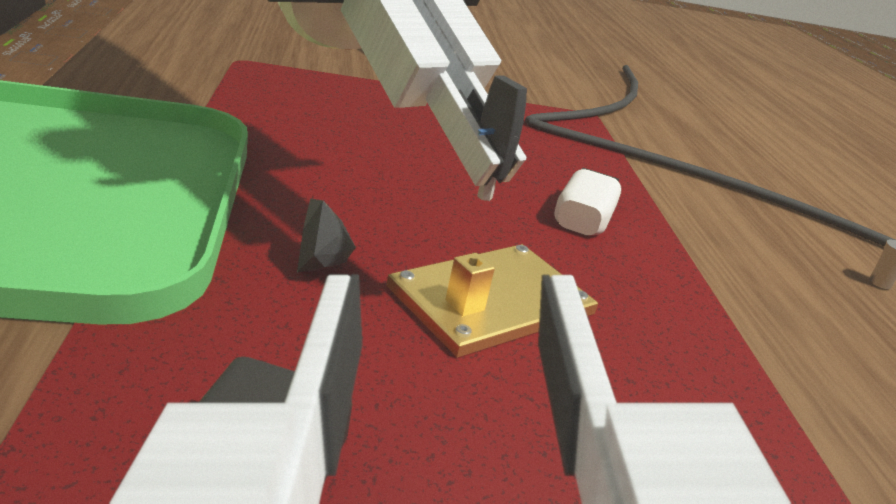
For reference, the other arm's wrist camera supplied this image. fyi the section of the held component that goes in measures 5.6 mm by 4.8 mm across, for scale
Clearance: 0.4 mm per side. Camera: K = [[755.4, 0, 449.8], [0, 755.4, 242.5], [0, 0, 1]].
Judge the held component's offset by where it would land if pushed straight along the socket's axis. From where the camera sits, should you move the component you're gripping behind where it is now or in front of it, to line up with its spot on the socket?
Behind
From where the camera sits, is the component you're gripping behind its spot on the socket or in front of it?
In front
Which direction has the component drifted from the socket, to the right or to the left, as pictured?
It has drifted to the left.
